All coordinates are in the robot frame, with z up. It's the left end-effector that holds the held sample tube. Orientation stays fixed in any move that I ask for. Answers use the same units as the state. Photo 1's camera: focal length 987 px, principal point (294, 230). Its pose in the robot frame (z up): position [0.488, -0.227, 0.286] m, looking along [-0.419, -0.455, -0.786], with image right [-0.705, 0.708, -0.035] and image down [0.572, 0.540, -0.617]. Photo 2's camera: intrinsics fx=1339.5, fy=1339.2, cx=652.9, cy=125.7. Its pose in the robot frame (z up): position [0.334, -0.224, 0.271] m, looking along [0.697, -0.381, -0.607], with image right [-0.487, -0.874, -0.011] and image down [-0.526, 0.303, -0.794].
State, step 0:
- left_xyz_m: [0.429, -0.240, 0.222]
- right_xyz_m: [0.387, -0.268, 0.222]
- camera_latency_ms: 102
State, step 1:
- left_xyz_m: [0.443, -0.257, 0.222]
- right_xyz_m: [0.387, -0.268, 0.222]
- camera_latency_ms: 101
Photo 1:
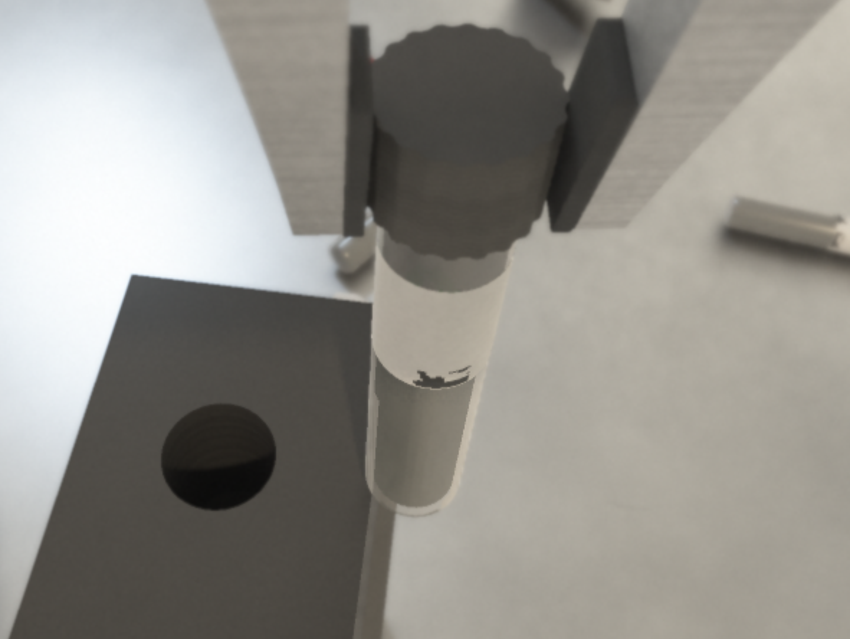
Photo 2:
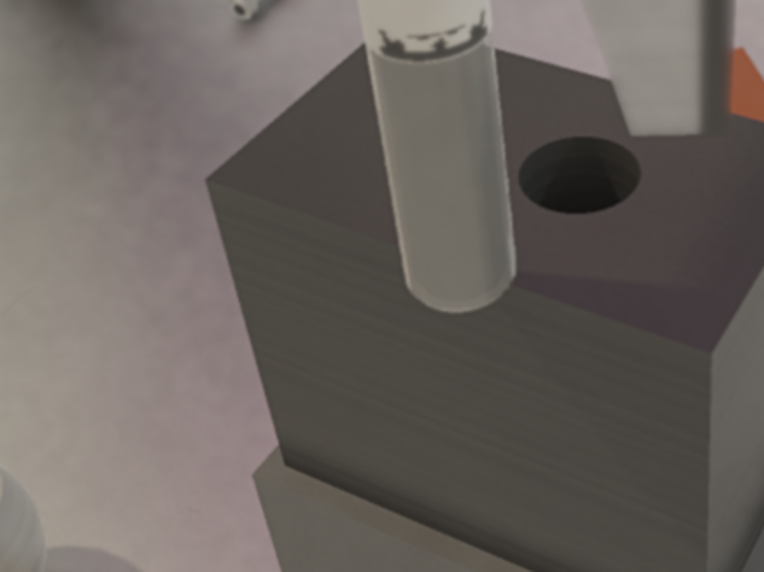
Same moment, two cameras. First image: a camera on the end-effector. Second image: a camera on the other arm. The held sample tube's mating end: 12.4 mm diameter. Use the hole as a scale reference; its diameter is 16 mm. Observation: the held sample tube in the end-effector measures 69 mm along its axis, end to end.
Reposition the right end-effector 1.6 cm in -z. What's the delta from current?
[0.000, 0.000, -0.016]
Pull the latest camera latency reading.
101 ms
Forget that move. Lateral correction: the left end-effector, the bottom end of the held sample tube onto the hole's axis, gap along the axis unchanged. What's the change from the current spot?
[0.015, -0.022, 0.000]
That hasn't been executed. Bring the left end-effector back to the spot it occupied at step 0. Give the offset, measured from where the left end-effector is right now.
[-0.014, 0.017, 0.000]
